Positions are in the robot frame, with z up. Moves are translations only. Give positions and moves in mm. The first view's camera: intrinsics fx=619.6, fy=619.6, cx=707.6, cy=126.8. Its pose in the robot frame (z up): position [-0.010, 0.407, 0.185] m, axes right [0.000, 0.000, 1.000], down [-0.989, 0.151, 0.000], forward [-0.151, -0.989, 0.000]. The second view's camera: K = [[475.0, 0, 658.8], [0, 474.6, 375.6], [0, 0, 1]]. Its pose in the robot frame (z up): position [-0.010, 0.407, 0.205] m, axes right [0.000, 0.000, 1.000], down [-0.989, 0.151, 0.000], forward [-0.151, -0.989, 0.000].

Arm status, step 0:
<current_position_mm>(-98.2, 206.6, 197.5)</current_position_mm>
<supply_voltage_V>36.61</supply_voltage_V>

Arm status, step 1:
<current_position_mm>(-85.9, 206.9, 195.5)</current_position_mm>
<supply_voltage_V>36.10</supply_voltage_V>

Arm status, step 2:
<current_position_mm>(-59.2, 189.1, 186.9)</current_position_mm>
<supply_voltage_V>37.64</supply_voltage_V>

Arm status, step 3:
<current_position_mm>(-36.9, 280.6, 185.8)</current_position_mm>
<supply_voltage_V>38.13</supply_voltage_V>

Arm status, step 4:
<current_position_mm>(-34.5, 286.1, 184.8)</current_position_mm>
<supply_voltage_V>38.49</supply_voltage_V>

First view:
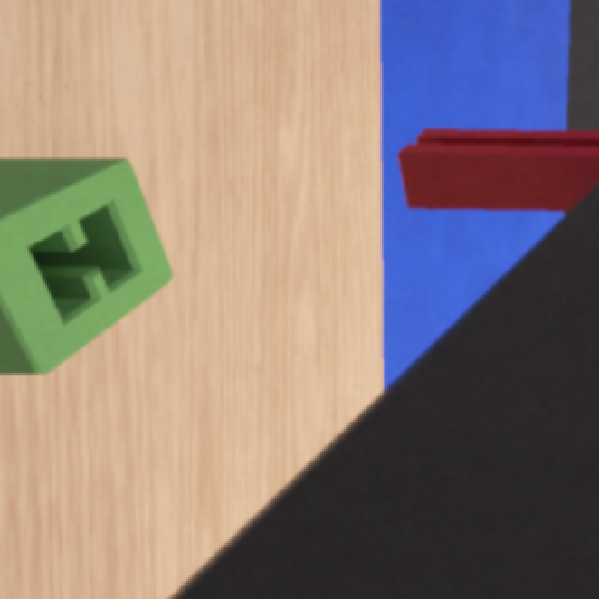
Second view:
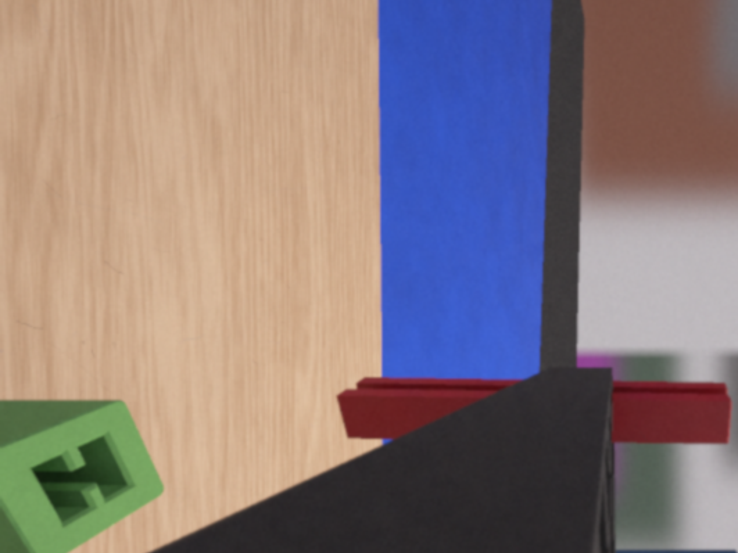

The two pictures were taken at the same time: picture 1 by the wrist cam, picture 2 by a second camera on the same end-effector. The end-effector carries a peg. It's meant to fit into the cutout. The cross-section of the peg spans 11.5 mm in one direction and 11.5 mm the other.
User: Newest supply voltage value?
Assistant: 38.49 V
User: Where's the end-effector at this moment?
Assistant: (-34.5, 286.1, 184.8)
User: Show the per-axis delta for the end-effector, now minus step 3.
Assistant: (2.4, 5.5, -1.0)
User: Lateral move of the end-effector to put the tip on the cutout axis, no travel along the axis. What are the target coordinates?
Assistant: (-43.7, 310.1, 184.8)
